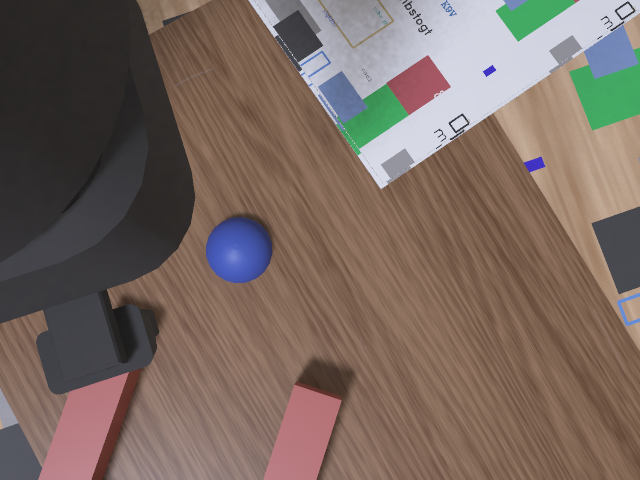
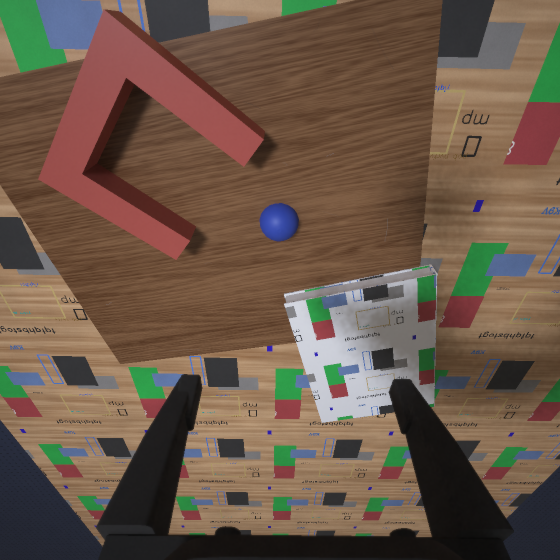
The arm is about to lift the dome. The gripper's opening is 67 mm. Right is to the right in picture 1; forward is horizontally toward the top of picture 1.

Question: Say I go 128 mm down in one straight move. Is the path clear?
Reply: Yes.
